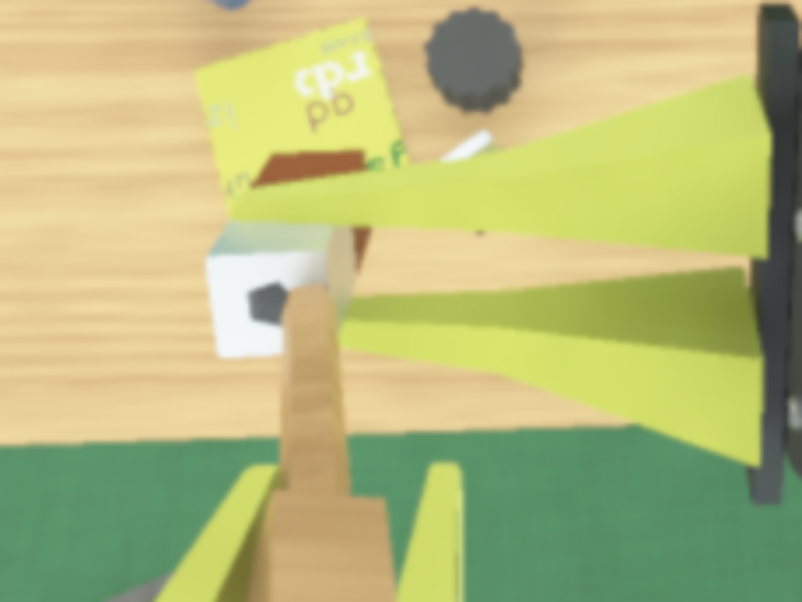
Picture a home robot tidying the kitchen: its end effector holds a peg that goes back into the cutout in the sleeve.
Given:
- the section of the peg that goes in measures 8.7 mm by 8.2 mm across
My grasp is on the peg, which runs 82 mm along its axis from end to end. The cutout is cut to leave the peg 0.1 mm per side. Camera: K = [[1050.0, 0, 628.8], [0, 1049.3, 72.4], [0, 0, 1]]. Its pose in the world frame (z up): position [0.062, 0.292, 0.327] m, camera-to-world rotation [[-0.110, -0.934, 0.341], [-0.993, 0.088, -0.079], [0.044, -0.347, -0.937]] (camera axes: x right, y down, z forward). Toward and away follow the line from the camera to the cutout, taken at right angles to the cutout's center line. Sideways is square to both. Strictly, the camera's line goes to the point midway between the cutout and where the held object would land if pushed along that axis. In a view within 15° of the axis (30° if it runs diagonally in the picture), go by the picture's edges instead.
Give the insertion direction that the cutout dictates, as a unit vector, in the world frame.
[0.60, 0.00, -0.80]
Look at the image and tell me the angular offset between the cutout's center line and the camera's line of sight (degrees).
31
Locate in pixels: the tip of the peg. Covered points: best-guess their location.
[309, 305]
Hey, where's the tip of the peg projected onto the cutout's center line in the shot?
[270, 307]
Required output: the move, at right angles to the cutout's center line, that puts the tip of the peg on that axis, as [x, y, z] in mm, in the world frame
[0.2, 6.3, 0.1]
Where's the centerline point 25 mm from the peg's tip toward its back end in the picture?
[311, 387]
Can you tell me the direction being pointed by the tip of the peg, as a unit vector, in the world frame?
[0.60, 0.19, -0.78]
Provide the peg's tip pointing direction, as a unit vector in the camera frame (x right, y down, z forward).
[-0.29, -0.27, 0.92]
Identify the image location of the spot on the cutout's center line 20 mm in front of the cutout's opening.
[241, 371]
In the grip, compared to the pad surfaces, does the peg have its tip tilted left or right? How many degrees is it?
17° left
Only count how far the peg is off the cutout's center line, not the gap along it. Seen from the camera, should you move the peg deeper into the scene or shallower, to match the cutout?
Deeper
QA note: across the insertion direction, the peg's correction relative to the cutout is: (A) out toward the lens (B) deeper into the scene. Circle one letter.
B
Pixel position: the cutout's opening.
[271, 304]
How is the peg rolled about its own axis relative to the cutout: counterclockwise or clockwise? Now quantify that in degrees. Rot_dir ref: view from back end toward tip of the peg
20° clockwise
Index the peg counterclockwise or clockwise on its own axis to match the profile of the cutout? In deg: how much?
20° counterclockwise
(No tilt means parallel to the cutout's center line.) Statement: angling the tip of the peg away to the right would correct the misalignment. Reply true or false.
true
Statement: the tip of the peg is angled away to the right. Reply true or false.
false
